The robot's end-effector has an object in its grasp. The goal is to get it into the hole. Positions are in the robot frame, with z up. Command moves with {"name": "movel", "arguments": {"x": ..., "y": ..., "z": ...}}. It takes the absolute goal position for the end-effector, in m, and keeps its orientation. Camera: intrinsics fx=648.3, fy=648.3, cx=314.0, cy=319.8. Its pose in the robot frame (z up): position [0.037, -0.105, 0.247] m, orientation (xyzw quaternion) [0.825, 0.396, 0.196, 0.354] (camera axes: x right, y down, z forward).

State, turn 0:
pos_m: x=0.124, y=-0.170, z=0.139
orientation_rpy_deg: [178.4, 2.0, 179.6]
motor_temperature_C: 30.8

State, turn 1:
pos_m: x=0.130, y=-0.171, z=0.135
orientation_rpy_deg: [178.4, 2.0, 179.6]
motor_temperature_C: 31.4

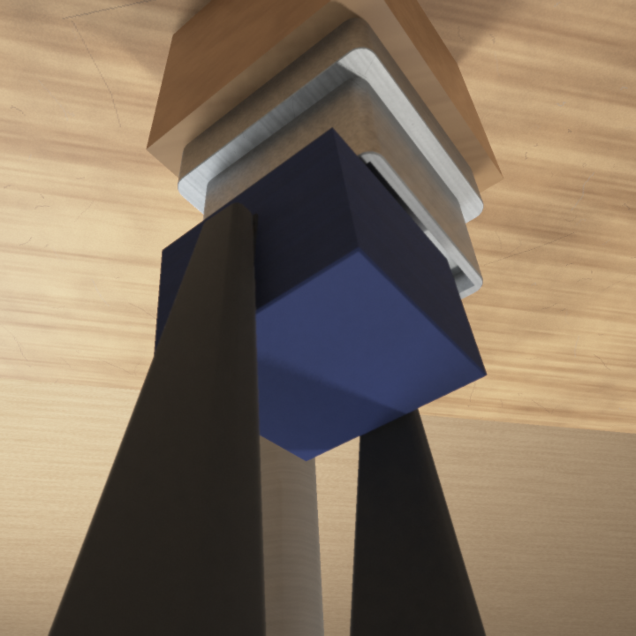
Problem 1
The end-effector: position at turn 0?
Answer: x=0.124, y=-0.170, z=0.139

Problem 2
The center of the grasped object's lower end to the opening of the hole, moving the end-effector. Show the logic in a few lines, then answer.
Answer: Now at x=0.130, y=-0.171, z=0.135
Move by x=0.016, y=0.000, z=-0.004
x: 0.130 + 0.016 = 0.146
y: -0.171 + 0.000 = -0.171
z: 0.135 - 0.004 = 0.131
=> {"name": "movel", "arguments": {"x": 0.146, "y": -0.171, "z": 0.131}}

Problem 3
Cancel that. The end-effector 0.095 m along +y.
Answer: {"name": "movel", "arguments": {"x": 0.130, "y": -0.076, "z": 0.135}}
